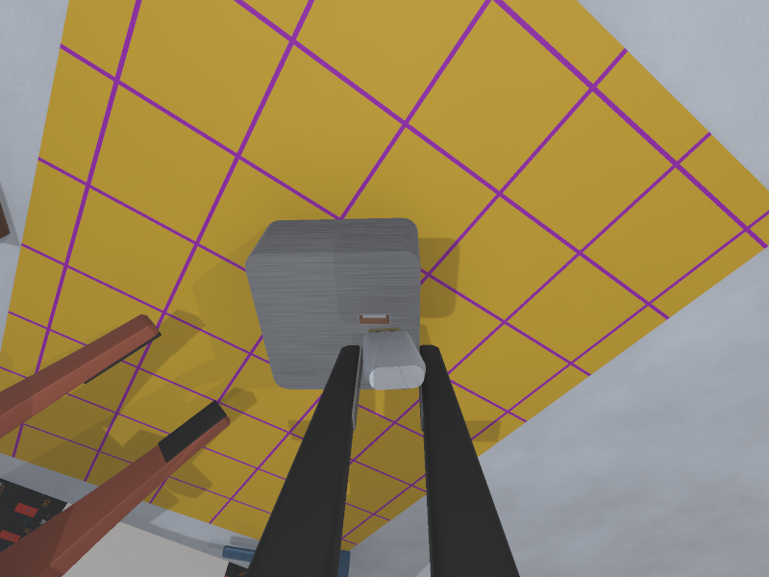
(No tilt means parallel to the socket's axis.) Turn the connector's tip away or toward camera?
toward
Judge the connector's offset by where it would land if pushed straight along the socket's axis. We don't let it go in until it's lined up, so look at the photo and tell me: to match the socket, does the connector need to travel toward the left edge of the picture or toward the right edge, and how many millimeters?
Toward the left edge, 4.4 mm
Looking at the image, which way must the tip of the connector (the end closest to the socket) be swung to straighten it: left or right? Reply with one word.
right
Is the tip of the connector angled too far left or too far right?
Too far left
